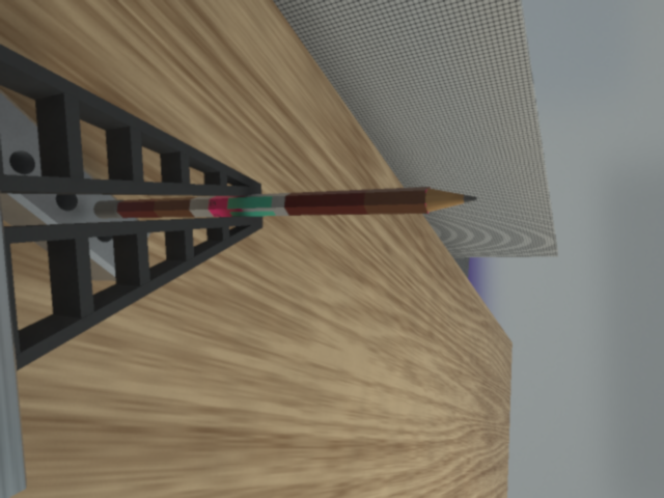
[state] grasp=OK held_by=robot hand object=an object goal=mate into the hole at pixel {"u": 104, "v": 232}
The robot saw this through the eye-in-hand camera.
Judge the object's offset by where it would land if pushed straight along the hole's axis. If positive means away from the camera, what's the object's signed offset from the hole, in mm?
-5.0 mm

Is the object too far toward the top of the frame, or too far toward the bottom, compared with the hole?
Too far toward the top

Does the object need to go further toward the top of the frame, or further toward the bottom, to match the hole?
Further toward the bottom

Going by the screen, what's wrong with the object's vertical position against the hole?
It's high

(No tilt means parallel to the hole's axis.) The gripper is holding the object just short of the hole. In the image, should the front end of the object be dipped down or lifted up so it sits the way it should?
down
